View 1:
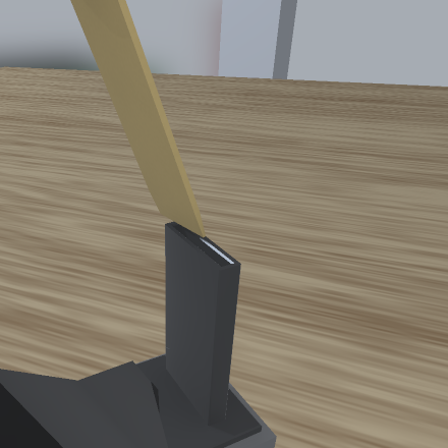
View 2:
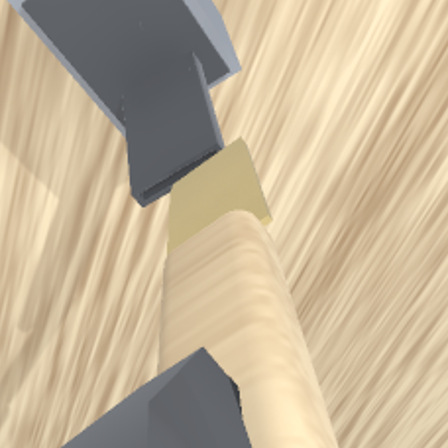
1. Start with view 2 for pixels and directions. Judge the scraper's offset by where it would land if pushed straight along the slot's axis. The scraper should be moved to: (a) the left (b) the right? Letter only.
a
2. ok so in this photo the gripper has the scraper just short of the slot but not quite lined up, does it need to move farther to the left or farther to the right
farther to the left
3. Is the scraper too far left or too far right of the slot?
right
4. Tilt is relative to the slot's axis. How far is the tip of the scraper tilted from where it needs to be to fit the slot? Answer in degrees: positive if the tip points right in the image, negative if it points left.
+3°
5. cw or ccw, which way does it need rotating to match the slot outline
cw
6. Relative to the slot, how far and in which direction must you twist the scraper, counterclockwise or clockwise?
Twist it 3° clockwise.
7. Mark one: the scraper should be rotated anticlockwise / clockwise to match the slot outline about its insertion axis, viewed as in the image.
clockwise
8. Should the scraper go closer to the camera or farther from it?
Farther
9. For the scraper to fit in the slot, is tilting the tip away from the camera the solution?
No
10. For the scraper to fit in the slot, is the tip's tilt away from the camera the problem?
Yes
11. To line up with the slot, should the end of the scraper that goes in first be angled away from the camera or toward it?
toward
